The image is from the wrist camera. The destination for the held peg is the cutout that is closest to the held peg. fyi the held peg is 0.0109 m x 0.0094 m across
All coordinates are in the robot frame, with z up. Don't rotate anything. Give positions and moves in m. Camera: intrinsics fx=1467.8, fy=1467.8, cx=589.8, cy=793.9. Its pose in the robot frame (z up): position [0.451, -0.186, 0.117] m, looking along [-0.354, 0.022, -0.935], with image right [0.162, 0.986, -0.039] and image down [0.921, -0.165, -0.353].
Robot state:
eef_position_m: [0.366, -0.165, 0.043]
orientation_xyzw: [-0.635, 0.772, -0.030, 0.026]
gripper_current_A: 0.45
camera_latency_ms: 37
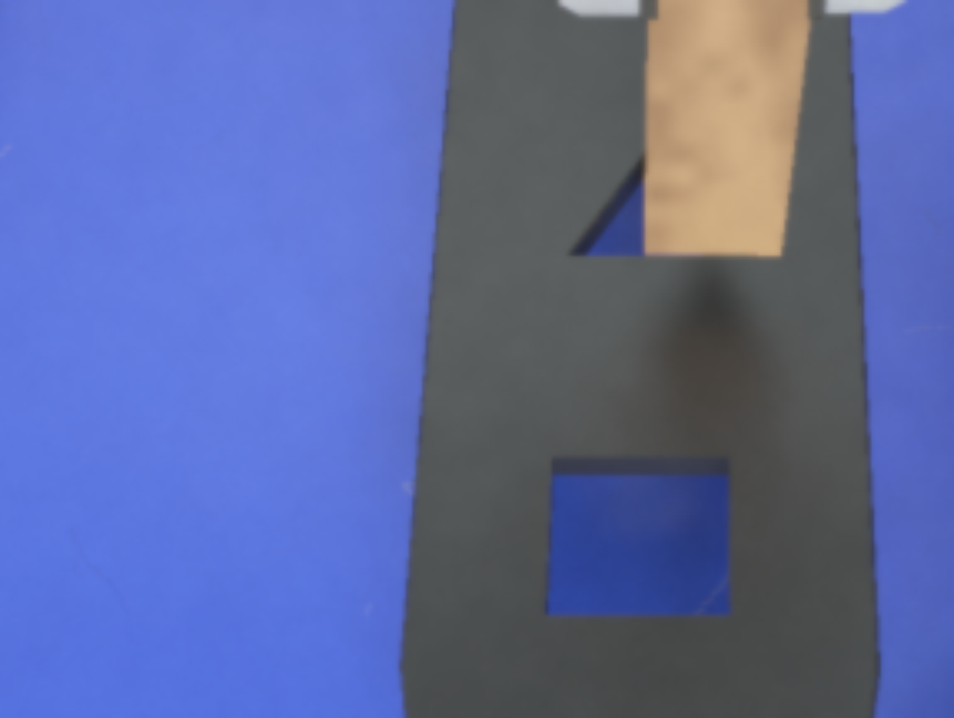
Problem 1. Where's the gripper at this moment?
[0.366, -0.165, 0.043]
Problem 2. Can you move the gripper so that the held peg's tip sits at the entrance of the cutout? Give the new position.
[0.360, -0.170, 0.039]
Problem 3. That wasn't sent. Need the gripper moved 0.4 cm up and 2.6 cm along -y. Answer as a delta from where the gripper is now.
[0.000, -0.026, 0.004]
